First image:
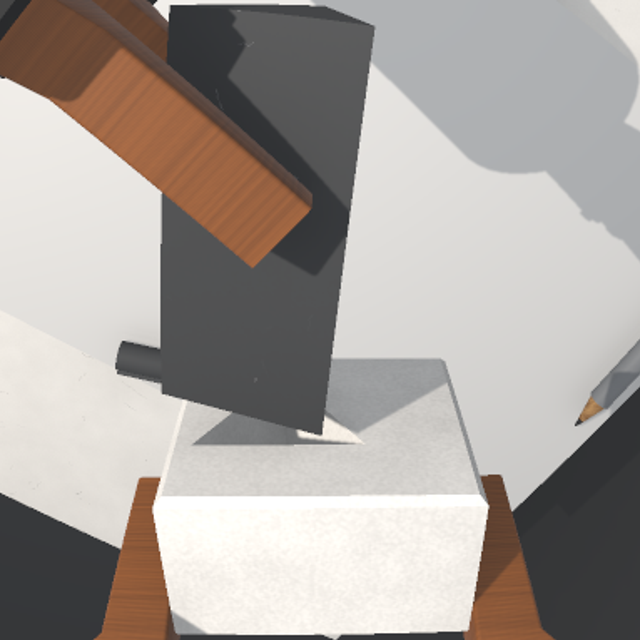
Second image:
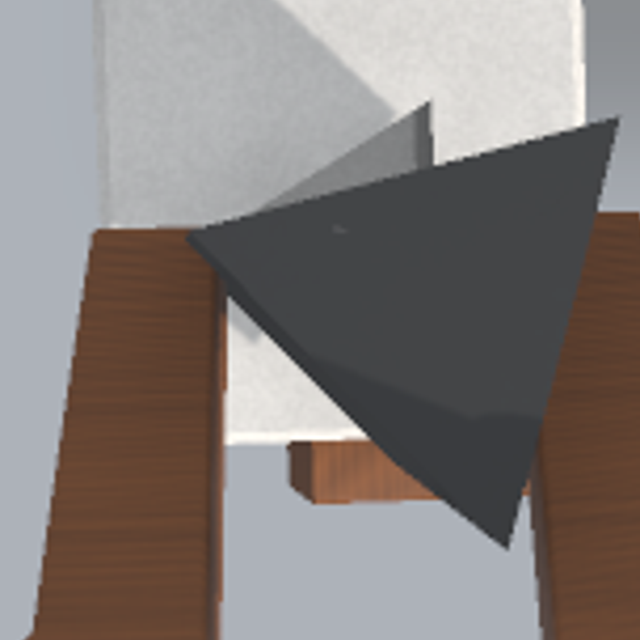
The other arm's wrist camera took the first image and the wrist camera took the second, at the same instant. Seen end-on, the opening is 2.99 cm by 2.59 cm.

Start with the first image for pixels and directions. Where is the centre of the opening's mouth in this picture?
(279, 418)
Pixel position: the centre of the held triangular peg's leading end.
(257, 389)
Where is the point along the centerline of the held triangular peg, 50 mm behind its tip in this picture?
(279, 104)
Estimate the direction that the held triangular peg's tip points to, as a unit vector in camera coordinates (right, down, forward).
[-0.12, 0.79, 0.60]
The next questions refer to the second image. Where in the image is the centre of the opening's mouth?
(350, 253)
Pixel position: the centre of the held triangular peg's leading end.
(350, 297)
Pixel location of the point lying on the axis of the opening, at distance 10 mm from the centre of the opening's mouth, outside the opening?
(354, 262)
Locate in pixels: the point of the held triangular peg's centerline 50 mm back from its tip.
(413, 299)
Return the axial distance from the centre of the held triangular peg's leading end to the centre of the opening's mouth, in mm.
5.8 mm
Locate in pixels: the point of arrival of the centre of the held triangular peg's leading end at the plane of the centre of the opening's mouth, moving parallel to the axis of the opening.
(348, 290)
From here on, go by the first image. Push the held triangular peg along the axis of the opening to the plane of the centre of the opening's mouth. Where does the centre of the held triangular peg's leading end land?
(258, 417)
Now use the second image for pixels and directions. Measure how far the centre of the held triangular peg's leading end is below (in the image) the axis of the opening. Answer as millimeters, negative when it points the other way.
3.8
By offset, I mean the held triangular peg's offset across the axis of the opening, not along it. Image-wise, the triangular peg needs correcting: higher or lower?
Higher
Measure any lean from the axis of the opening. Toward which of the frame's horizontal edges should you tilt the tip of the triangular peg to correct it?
Toward the top edge
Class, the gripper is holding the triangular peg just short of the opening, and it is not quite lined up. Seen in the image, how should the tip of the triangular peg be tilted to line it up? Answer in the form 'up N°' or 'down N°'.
up 6°
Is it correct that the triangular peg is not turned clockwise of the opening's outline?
No
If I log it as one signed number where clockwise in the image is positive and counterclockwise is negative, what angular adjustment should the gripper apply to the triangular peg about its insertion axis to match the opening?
-17°
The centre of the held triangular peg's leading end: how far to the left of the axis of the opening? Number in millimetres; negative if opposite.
0.2
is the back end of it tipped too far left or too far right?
right
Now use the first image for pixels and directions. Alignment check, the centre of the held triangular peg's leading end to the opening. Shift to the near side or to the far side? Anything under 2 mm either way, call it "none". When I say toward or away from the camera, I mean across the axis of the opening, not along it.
none
